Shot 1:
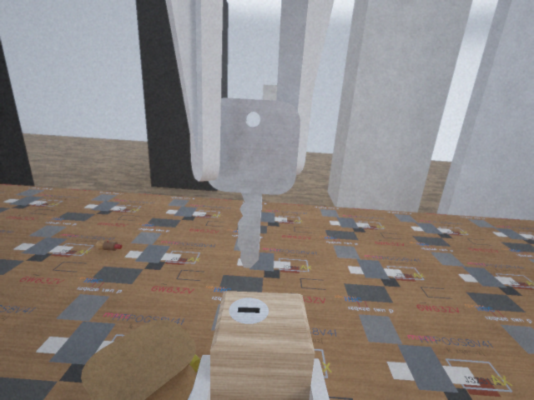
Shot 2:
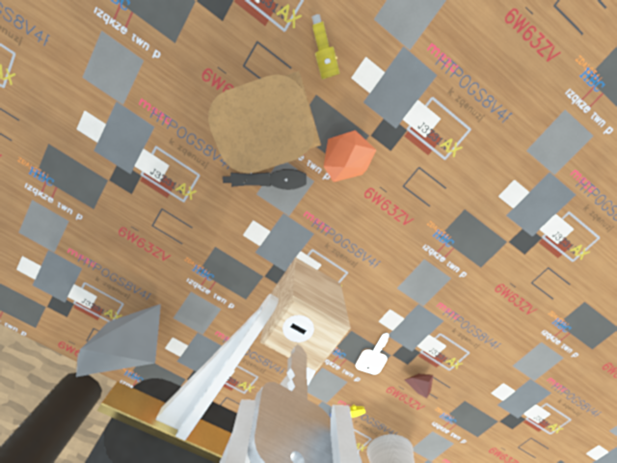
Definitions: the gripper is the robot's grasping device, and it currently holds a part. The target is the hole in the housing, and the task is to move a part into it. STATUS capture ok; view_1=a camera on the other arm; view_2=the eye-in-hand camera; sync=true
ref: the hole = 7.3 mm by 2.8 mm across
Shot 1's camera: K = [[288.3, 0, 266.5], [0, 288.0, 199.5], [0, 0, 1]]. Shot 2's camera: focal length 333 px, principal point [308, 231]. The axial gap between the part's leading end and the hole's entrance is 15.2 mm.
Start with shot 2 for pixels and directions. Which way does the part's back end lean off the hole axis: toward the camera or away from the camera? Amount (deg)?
0.0 degrees
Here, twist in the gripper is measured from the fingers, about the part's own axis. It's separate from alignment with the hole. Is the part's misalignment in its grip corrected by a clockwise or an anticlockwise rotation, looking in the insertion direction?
Anticlockwise
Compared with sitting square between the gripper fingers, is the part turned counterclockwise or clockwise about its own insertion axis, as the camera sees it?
Clockwise
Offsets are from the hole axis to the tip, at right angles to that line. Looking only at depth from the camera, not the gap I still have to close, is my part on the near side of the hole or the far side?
It's on the near side.
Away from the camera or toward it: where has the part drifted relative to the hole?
Toward it
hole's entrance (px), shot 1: [248, 310]
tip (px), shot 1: [247, 265]
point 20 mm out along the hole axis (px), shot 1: [251, 255]
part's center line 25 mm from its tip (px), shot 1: [250, 190]
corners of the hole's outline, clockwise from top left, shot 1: [238, 307], [260, 307], [260, 313], [237, 312]
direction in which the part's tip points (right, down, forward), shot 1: [-0.06, 0.96, 0.29]
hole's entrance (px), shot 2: [298, 328]
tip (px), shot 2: [297, 347]
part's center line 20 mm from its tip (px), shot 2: [296, 387]
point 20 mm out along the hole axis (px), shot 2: [297, 360]
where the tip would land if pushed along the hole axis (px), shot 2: [298, 324]
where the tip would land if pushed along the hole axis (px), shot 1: [245, 306]
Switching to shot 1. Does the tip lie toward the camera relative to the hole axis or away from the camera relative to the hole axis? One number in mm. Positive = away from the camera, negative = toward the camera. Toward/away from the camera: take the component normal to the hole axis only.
2.0
